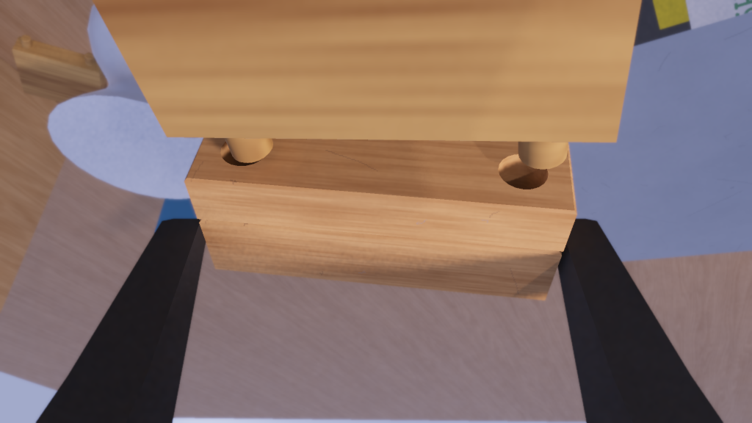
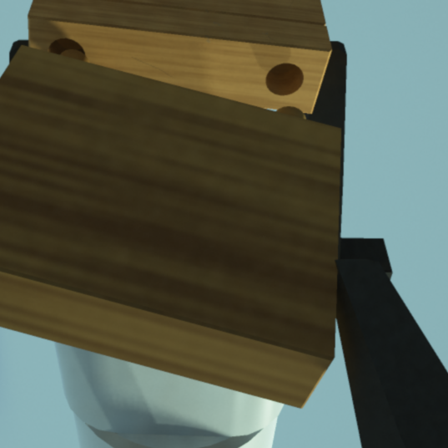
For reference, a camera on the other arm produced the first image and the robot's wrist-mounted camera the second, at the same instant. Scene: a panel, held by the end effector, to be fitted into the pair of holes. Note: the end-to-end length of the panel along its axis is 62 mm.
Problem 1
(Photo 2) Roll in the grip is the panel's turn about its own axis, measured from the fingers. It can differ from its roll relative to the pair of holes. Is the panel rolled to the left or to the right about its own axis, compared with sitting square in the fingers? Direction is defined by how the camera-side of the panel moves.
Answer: right
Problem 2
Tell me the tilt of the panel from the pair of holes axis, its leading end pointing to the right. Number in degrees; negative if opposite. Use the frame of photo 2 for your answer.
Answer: 9
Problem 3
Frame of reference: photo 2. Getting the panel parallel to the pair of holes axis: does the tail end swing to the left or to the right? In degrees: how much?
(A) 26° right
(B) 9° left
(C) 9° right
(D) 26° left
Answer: C
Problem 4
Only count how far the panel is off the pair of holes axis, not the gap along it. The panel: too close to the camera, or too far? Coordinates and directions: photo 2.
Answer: Too far
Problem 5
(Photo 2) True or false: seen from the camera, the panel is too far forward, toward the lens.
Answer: False
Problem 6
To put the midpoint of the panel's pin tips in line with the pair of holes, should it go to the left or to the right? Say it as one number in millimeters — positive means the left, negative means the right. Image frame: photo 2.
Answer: 1.4
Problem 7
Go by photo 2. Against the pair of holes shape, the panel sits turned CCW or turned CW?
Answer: CW
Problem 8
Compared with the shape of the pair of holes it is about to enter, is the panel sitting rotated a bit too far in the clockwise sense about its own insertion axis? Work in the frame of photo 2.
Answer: Yes
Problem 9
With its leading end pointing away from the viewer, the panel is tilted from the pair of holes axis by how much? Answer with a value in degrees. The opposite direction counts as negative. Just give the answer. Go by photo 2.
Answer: 1
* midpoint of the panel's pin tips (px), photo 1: (389, 152)
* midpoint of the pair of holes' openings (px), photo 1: (381, 160)
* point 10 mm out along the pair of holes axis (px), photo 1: (381, 111)
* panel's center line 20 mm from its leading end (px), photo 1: (367, 37)
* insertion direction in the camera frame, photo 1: [0.00, 0.64, 0.76]
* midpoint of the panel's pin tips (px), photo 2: (181, 90)
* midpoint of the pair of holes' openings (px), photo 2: (176, 67)
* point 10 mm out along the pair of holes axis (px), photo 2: (174, 96)
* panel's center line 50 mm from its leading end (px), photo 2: (125, 269)
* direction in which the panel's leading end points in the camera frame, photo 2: [0.20, -0.70, 0.69]
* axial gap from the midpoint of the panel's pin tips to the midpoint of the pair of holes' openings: 4.2 mm
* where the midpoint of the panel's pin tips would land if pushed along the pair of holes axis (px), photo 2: (182, 79)
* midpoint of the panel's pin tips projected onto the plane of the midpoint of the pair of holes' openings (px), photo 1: (389, 172)
